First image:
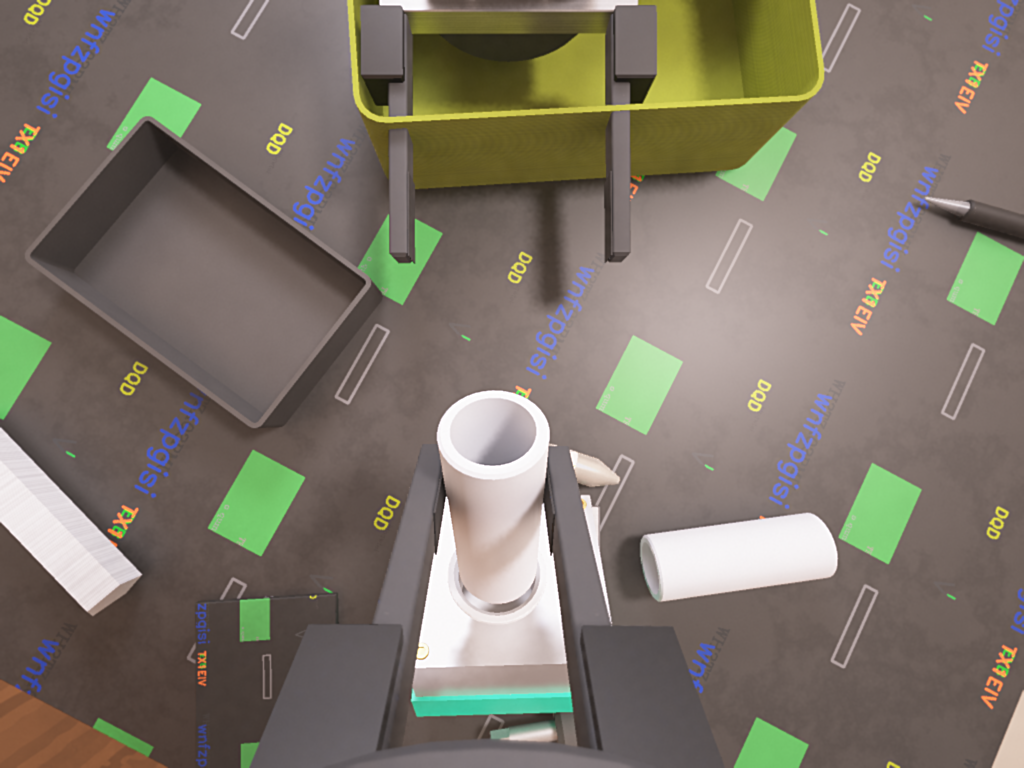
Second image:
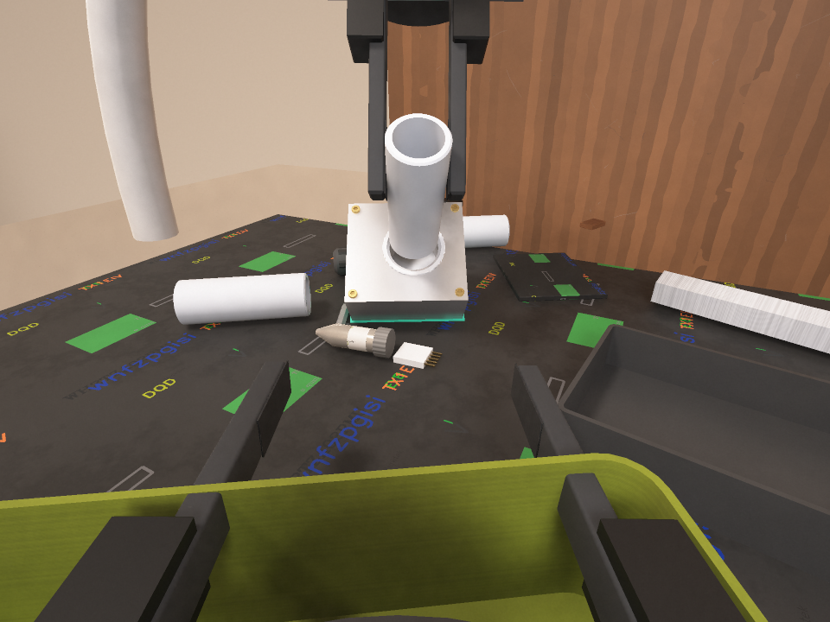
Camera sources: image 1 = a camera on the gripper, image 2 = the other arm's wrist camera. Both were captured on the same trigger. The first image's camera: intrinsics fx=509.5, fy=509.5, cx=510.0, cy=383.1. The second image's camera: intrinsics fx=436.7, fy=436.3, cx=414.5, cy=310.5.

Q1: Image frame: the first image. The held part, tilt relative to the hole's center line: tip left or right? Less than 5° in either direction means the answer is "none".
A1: none

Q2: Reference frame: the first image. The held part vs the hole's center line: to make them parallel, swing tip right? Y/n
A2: No

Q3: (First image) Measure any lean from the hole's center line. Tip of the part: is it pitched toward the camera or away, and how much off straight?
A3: Away, 2°

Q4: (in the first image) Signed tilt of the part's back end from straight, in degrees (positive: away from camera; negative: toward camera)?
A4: -2°

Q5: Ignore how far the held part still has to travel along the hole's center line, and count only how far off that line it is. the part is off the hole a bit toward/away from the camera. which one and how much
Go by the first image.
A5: toward, 1.3 mm
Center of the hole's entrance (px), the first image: (497, 571)
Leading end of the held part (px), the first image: (497, 563)
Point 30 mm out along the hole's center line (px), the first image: (498, 536)
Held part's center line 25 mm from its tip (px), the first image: (496, 535)
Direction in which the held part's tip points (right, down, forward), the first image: [0.00, 0.69, 0.72]
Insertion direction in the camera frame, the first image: [-0.03, 0.72, 0.69]
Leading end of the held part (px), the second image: (413, 237)
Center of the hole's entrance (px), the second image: (413, 246)
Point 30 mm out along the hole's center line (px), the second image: (413, 223)
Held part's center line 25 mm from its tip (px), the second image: (414, 216)
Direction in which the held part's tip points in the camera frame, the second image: [-0.03, 0.38, 0.92]
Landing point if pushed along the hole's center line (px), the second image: (413, 244)
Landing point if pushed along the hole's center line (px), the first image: (497, 574)
